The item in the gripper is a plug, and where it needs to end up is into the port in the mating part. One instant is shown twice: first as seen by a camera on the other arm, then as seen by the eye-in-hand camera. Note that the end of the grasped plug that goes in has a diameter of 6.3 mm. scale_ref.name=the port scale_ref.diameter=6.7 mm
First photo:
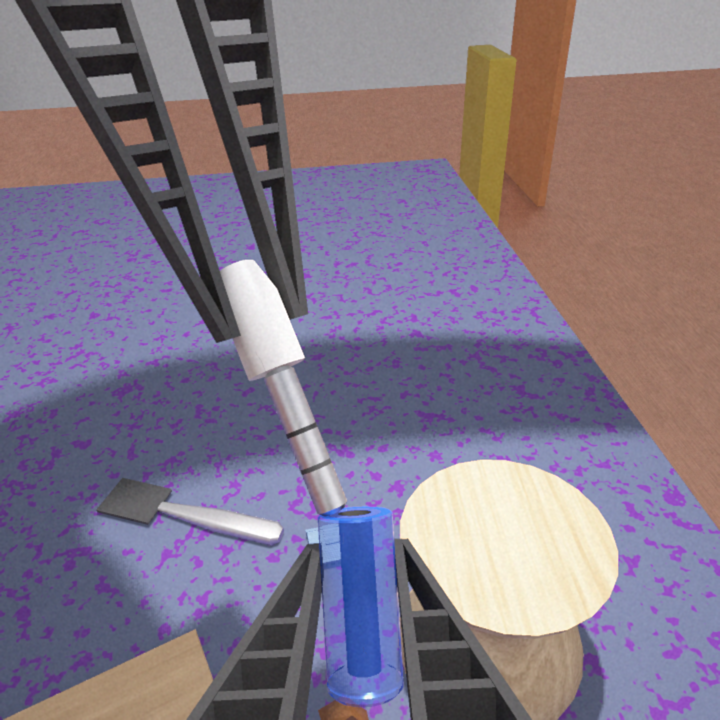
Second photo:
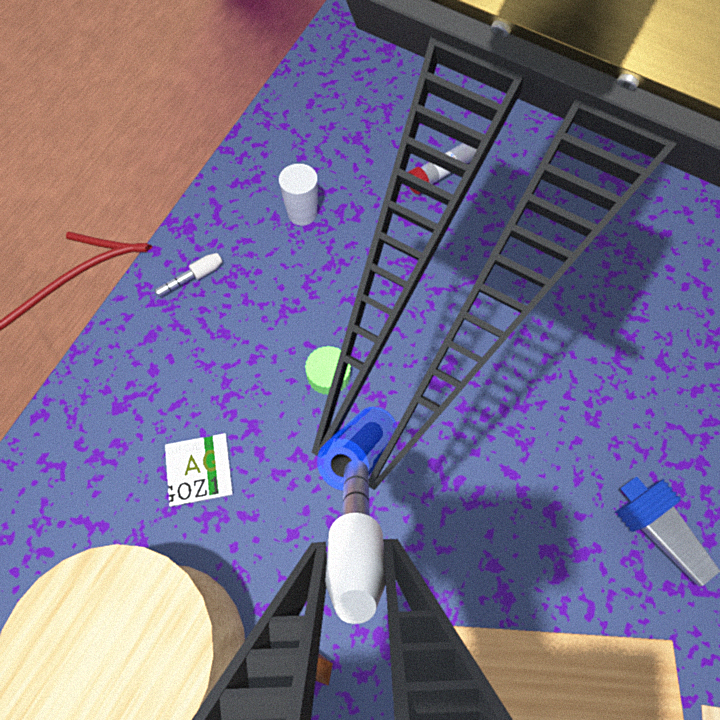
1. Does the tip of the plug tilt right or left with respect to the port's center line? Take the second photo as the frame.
Left
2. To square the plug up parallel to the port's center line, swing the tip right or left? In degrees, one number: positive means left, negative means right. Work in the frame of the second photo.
-17
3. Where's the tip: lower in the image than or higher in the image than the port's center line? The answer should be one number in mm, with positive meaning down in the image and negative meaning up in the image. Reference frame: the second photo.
0.2
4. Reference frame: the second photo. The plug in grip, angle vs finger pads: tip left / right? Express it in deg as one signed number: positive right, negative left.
0
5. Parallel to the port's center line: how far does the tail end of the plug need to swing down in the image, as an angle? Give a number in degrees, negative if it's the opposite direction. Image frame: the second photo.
-7
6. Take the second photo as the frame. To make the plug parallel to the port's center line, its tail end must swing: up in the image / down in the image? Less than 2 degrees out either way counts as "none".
Up
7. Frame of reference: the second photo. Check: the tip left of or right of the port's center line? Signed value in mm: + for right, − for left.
4.3
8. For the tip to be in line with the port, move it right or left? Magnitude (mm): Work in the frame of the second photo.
Left, 4.3 mm
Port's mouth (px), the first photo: (354, 513)
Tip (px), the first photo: (334, 511)
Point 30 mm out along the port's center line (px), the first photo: (345, 361)
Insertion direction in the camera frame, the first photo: [0.06, 1.00, -0.07]
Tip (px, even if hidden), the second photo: (356, 469)
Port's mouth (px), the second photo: (342, 465)
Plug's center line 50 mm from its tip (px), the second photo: (355, 599)
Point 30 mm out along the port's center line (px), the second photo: (298, 512)
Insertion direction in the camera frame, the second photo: [0.31, -0.19, 0.93]
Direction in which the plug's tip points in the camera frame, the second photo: [0.01, -0.32, 0.95]
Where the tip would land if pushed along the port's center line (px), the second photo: (357, 468)
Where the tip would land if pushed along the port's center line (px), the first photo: (334, 515)
